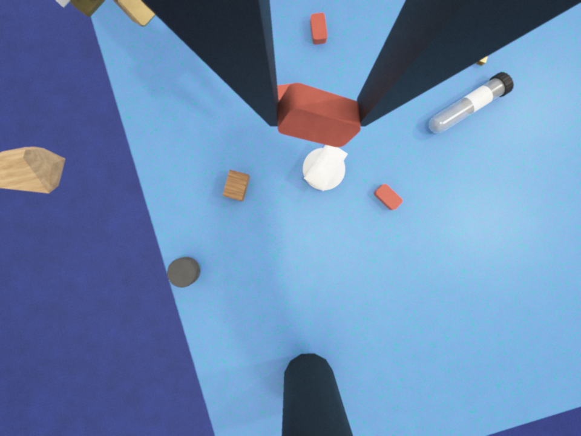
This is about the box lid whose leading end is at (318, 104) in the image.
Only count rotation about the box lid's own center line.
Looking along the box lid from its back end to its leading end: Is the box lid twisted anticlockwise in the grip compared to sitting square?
No

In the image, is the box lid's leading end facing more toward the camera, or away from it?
Away

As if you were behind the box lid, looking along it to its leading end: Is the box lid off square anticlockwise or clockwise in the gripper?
Clockwise

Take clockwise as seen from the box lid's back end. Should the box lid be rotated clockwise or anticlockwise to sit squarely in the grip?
Anticlockwise
